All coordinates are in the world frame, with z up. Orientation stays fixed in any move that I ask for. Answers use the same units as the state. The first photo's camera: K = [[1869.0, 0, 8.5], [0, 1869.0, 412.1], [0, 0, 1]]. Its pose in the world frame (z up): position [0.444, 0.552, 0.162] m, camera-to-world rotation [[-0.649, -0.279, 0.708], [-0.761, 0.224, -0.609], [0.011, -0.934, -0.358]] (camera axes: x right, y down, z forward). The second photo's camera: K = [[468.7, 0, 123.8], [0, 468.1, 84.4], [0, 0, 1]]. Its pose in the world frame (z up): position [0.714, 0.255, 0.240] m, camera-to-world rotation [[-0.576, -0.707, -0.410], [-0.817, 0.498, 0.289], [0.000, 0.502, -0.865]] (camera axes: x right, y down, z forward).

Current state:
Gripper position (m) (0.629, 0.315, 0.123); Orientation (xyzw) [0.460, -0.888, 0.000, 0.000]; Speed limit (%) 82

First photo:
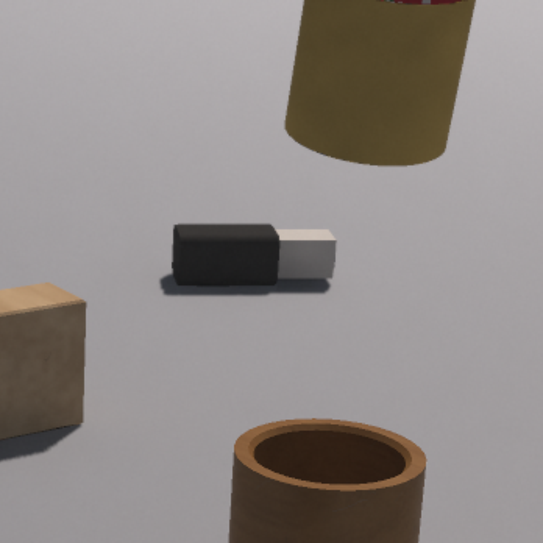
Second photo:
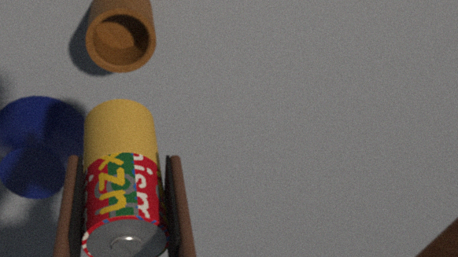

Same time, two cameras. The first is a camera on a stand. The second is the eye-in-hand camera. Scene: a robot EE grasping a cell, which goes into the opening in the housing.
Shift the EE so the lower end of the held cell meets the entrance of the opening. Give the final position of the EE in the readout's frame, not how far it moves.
(0.635, 0.311, 0.065)
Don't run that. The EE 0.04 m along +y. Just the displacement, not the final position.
(0.000, 0.040, 0.000)
